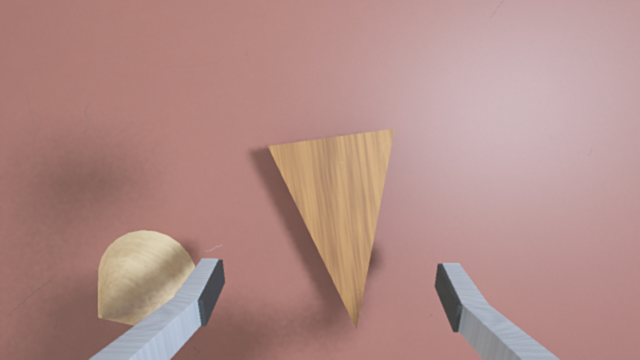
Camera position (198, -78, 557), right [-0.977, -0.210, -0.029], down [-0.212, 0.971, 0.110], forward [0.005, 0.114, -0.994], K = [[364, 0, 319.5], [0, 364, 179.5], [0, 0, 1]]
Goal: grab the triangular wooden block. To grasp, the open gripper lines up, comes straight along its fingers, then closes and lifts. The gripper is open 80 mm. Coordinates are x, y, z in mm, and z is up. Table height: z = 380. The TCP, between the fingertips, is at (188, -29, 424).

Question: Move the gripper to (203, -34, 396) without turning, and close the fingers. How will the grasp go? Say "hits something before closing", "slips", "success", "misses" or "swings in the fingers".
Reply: success

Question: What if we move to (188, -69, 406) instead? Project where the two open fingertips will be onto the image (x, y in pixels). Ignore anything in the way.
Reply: (254, 164) and (446, 166)

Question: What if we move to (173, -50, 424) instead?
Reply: (271, 225) and (488, 228)
